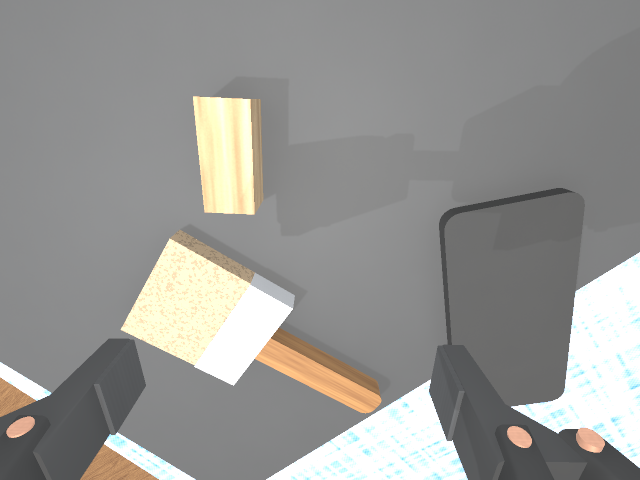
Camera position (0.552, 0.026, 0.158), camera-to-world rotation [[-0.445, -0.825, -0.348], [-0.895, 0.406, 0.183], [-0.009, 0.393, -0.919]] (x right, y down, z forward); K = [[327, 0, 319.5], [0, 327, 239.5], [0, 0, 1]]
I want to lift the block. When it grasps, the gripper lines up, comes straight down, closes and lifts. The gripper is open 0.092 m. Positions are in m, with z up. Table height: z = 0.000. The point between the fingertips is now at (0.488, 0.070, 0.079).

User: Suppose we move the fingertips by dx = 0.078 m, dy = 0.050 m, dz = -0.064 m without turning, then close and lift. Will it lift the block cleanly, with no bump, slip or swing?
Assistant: No

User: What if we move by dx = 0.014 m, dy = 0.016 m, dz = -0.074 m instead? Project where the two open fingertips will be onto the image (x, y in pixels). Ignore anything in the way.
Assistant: (173, 248) and (350, 251)
